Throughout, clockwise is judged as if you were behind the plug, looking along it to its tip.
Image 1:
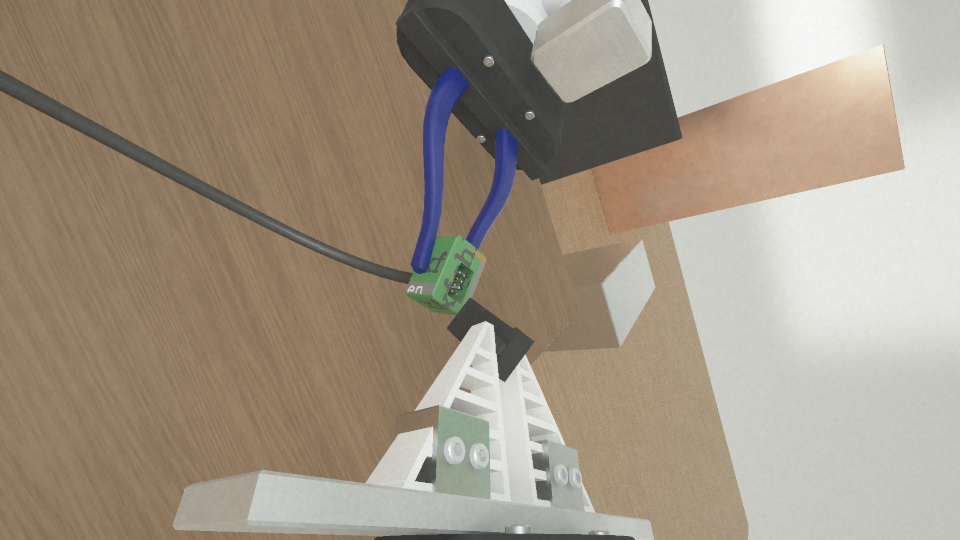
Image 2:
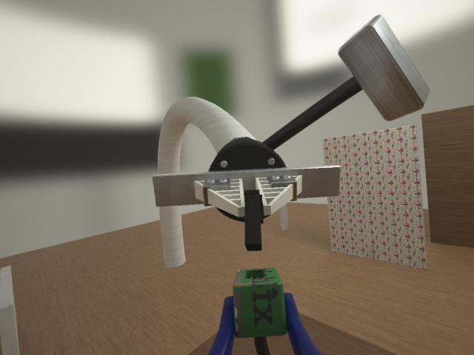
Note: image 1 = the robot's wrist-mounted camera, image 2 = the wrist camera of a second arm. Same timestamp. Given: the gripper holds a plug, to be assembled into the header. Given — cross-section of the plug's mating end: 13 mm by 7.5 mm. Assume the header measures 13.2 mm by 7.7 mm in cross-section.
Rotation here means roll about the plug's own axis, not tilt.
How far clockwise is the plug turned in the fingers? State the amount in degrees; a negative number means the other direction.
5.3
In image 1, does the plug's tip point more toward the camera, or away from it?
away
